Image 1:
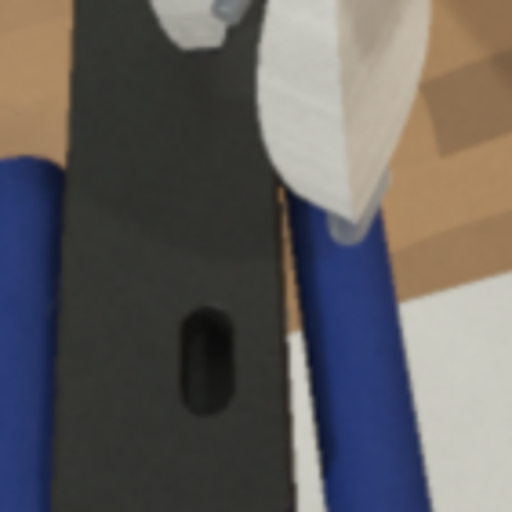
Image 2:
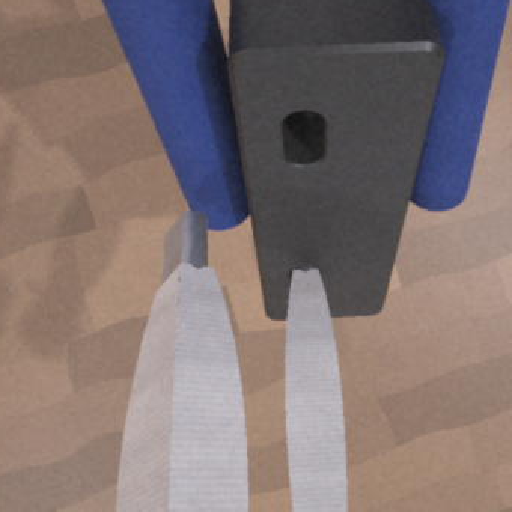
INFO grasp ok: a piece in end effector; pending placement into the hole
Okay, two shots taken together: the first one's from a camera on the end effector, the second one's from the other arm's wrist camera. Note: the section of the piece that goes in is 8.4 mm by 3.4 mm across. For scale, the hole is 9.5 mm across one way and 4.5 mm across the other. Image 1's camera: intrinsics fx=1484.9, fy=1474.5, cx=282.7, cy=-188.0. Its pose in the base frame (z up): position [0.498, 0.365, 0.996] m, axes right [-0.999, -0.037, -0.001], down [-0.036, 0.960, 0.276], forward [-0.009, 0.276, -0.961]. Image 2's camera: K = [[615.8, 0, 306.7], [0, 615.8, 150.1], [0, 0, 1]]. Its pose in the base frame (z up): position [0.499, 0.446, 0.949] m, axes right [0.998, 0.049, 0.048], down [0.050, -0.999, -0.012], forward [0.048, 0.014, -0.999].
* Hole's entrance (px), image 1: [207, 358]
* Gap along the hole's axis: 3 mm
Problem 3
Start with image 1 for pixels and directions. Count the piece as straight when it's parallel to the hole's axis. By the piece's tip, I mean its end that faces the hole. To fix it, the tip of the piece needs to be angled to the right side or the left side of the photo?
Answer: It needs to be angled to the left side.
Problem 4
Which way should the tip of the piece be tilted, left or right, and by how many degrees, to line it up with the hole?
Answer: Left, 2 degrees
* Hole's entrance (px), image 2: [304, 140]
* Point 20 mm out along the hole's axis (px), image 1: [187, 276]
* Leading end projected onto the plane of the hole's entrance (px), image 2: [187, 206]
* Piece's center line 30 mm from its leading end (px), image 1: [346, 48]
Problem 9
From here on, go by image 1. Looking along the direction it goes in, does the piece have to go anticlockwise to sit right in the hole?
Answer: Yes
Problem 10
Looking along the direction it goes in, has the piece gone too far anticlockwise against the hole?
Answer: No
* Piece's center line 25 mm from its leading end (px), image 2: [179, 454]
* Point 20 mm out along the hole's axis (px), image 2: [315, 319]
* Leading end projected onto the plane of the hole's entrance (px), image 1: [360, 218]
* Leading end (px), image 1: [360, 205]
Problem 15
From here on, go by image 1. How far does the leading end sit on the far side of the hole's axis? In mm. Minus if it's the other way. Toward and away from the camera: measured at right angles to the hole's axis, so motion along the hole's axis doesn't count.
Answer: +11
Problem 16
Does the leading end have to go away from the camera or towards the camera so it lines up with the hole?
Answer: Towards
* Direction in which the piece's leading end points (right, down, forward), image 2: [-0.09, -0.80, 0.60]
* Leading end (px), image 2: [185, 227]
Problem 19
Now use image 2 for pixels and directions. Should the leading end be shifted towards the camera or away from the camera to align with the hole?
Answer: Towards
